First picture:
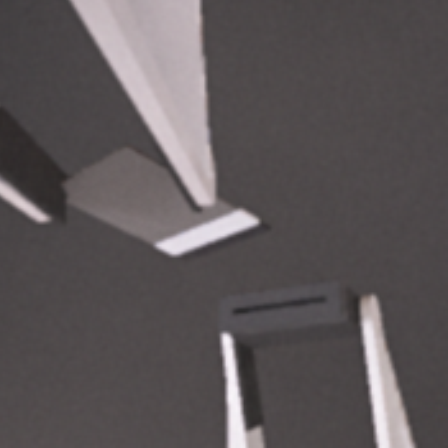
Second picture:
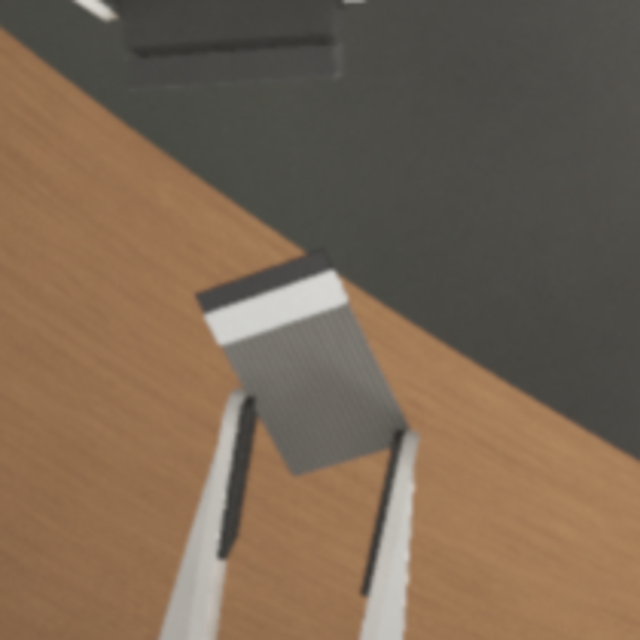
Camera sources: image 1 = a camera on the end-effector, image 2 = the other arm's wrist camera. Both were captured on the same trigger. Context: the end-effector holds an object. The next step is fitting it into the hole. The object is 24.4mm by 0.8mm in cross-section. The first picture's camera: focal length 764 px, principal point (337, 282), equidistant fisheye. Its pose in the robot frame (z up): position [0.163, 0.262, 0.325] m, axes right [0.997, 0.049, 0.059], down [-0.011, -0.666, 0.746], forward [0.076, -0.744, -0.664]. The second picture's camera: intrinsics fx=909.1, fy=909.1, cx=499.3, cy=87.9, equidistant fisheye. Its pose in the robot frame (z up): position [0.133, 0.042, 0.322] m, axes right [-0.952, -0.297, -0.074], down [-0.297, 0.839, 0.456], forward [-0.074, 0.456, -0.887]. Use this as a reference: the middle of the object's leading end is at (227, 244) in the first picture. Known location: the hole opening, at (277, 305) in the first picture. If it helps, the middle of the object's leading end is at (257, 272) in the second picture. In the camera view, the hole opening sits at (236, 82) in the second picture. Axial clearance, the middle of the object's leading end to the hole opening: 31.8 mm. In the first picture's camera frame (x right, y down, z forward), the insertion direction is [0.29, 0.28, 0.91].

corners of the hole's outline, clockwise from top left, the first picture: (232, 308), (325, 295), (325, 301), (232, 314)
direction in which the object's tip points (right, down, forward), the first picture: [0.57, 0.32, 0.76]
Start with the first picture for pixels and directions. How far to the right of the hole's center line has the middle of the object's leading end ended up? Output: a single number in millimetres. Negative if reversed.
0.5
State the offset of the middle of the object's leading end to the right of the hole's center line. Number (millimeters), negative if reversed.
0.5
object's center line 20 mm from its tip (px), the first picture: (159, 209)
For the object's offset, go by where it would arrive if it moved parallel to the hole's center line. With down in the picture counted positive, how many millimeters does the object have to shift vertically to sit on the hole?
5.0 mm
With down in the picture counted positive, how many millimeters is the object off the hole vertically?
-5.0 mm
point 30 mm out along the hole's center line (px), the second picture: (253, 269)
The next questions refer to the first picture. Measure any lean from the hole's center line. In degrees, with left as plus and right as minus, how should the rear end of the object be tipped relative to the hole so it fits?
-18°
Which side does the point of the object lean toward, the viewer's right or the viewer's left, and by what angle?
The viewer's right, 18°
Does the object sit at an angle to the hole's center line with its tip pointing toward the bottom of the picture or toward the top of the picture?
down
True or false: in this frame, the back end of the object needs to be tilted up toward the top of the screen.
False
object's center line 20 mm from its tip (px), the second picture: (307, 372)
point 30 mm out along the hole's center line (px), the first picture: (227, 269)
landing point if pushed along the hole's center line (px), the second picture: (239, 80)
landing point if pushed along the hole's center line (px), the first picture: (280, 285)
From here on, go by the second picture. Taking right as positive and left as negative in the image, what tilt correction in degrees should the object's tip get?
19°
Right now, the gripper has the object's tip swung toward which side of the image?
Left
